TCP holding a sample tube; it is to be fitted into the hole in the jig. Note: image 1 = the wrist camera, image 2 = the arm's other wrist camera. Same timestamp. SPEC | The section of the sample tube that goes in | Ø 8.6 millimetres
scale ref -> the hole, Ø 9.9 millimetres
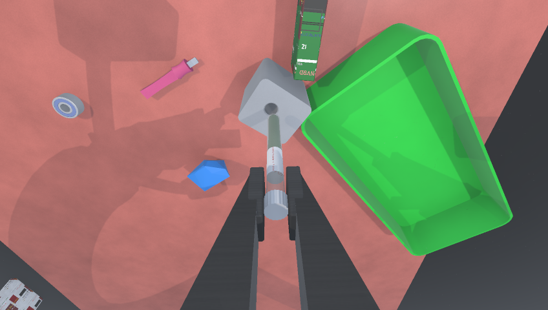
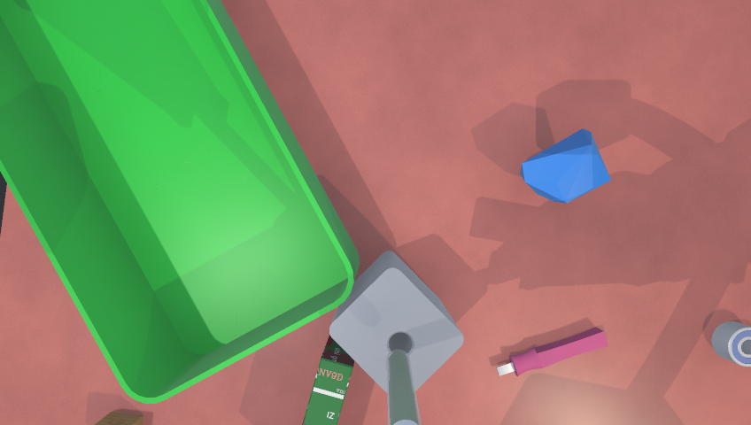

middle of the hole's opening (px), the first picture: (271, 109)
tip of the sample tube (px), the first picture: (273, 118)
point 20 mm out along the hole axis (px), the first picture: (271, 122)
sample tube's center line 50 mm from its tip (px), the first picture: (274, 161)
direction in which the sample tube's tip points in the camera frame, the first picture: [-0.02, -0.58, 0.81]
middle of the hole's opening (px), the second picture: (400, 344)
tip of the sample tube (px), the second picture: (398, 359)
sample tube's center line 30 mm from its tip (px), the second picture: (402, 407)
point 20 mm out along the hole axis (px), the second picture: (404, 367)
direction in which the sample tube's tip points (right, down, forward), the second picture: [0.01, -0.02, 1.00]
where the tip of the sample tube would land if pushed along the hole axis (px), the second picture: (396, 344)
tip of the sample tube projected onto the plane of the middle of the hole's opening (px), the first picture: (273, 109)
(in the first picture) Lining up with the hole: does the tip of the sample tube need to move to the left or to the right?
left
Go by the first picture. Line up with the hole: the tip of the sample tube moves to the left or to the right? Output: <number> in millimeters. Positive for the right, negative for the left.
-2
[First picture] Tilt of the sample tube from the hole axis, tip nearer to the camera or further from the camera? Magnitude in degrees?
0°
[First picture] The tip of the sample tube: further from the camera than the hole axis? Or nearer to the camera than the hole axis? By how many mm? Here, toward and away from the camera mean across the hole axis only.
0 mm
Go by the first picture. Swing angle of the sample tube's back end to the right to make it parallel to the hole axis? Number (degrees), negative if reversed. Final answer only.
-1
